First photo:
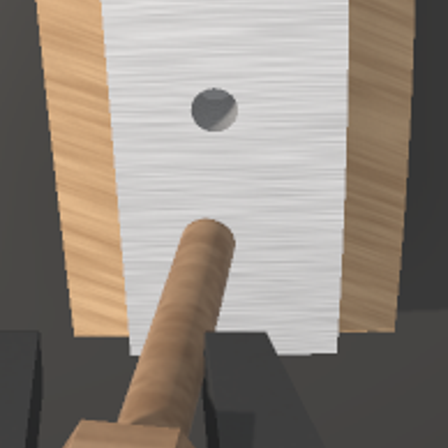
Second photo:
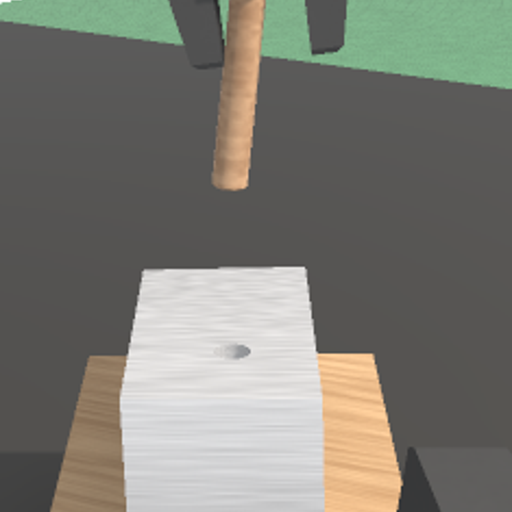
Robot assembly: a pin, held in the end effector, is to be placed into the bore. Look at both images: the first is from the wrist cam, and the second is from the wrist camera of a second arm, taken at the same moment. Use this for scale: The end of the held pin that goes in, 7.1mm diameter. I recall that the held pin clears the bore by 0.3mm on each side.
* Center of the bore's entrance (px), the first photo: (214, 110)
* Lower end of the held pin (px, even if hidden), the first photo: (208, 240)
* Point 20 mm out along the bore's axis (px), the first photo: (213, 161)
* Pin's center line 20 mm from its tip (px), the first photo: (182, 331)
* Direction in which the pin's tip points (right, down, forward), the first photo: [0.23, -0.43, 0.87]
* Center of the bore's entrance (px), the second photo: (232, 351)
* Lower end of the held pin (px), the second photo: (229, 186)
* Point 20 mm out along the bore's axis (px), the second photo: (229, 262)
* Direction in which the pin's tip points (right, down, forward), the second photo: [-0.05, 0.96, 0.29]
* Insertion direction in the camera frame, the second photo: [0.08, 0.95, 0.29]
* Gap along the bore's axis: 34.9 mm
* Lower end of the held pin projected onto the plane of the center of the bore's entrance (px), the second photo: (235, 342)
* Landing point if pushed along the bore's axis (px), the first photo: (212, 136)

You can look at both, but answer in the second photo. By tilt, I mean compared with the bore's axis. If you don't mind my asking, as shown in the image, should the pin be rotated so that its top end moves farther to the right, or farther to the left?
Its top end should move 7° farther to the left.

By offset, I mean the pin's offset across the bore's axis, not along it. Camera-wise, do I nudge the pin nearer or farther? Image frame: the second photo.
nearer

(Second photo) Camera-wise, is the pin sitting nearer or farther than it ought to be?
farther

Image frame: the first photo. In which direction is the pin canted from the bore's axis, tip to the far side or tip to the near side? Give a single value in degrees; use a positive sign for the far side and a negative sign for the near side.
-1
